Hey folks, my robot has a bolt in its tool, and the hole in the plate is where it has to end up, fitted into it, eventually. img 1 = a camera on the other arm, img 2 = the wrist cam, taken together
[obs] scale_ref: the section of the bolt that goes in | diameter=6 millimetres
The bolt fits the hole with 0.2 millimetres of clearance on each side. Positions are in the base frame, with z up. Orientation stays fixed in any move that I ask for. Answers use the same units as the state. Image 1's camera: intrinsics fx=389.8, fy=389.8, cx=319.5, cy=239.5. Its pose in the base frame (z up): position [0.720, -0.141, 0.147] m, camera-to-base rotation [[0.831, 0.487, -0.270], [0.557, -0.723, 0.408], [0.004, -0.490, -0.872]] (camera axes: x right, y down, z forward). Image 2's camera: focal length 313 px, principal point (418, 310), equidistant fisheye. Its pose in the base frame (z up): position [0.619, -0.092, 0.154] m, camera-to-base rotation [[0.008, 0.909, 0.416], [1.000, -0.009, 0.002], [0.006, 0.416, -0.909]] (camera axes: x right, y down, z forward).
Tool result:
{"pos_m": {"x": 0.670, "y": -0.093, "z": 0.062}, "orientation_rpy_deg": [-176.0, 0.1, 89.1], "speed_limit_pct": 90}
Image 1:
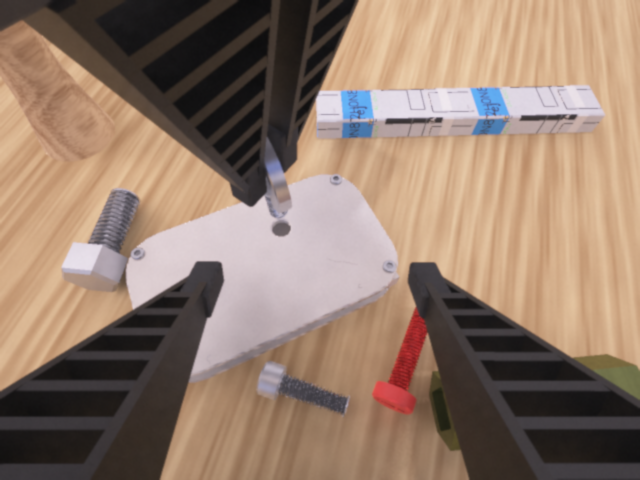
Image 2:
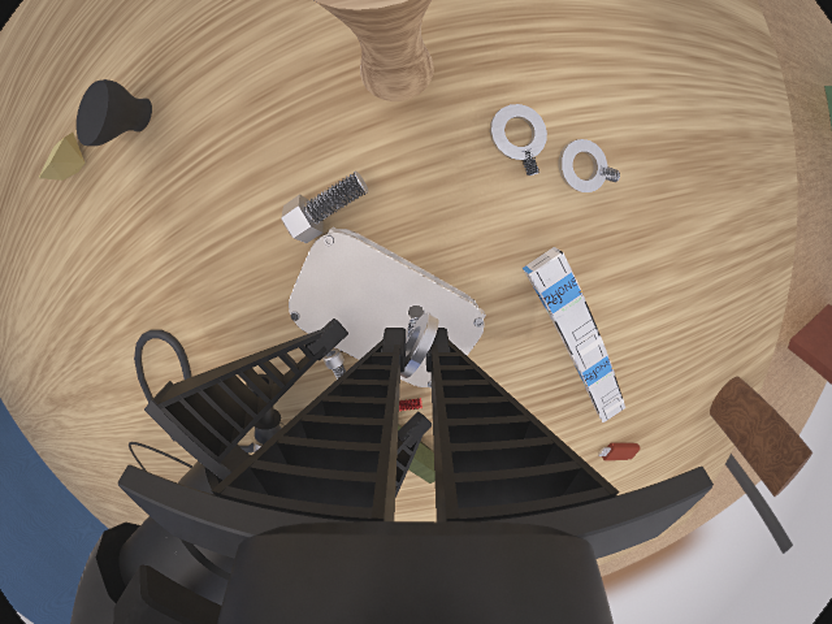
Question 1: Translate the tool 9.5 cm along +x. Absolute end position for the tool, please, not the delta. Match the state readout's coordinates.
{"x": 0.765, "y": -0.093, "z": 0.062}
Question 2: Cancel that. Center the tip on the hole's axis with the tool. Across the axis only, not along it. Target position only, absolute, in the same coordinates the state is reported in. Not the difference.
{"x": 0.670, "y": -0.093, "z": 0.062}
